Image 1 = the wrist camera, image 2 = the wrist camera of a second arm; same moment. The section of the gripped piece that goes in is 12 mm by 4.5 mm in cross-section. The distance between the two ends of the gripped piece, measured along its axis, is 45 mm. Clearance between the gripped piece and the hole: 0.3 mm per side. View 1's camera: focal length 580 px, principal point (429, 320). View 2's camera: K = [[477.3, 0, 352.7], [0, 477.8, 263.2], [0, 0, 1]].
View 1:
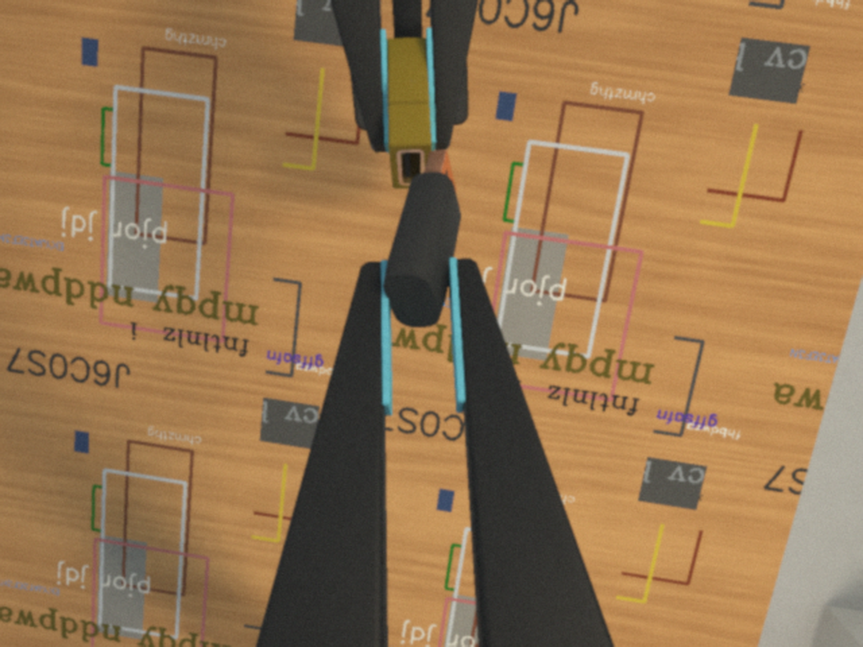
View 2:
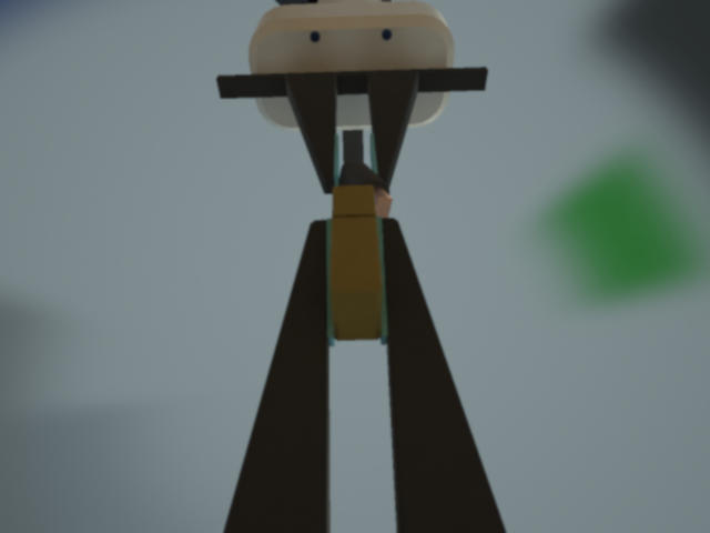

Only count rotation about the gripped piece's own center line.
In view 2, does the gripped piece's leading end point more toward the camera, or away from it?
toward
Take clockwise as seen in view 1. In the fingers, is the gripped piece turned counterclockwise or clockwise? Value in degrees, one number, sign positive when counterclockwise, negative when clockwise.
13
